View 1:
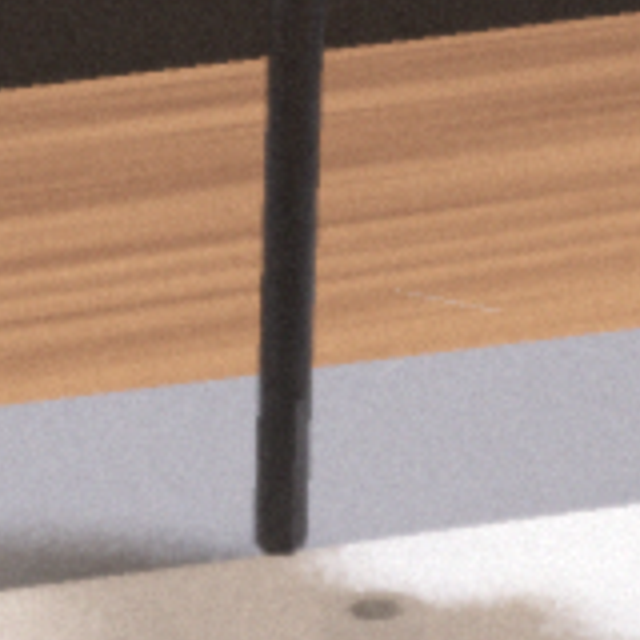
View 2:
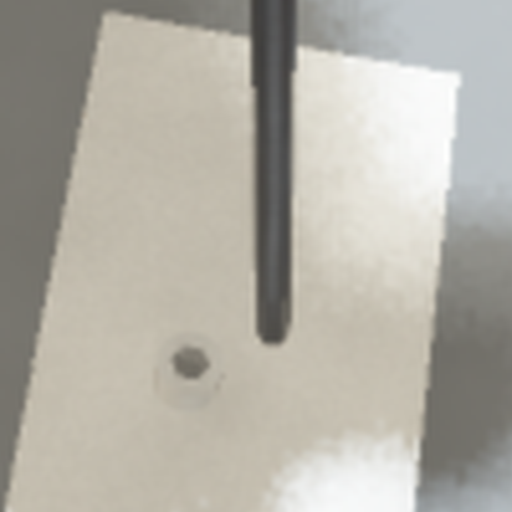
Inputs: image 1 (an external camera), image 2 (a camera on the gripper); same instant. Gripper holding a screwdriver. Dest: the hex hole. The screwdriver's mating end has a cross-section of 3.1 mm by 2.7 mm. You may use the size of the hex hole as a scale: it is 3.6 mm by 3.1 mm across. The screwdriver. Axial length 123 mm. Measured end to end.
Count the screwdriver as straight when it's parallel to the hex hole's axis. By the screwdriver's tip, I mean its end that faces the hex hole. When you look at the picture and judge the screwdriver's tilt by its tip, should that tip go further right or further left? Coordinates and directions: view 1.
The tip should go further right.

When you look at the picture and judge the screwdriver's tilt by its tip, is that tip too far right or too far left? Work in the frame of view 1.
The tip is too far left.

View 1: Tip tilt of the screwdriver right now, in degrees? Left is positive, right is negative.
+2°

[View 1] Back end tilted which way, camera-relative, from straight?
Toward the camera.

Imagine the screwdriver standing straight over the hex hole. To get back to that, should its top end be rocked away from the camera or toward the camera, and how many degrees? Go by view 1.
Away from the camera, 7 degrees.

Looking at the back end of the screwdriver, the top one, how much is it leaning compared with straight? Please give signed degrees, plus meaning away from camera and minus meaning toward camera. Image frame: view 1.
-7°

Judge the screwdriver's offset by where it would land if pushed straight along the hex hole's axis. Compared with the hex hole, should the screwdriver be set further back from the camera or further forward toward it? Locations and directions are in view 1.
Further forward

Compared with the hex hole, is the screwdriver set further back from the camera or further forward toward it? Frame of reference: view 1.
Further back

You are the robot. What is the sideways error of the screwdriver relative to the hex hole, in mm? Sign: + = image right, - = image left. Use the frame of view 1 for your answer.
-5.4 mm
